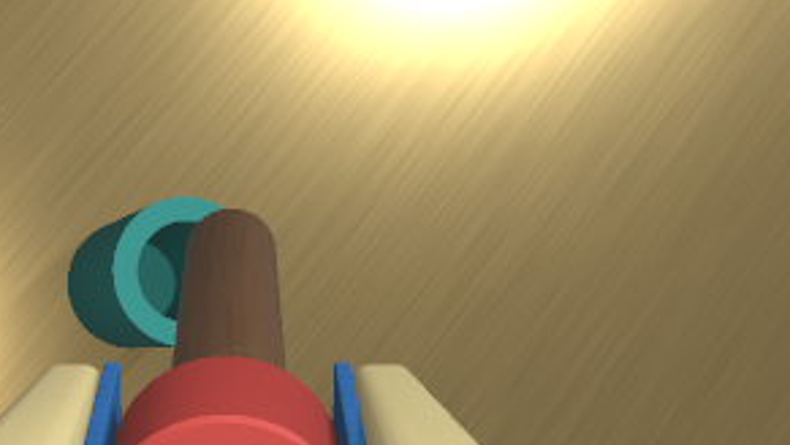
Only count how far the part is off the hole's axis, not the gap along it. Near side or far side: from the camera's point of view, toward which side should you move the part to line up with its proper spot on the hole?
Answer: Near side
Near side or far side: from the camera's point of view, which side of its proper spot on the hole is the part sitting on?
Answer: Far side
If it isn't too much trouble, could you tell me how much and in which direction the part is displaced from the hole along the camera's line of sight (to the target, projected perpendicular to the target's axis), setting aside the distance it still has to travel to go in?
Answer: 0.8 mm away from the camera
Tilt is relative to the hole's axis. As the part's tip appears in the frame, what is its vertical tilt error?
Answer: Tip tilted up
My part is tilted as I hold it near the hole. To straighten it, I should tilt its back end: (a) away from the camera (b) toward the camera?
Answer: a
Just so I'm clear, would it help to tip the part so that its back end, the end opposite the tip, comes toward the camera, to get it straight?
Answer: No
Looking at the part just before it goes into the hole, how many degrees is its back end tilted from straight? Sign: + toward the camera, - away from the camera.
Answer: +23°
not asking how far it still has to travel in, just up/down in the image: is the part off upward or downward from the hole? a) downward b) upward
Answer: b
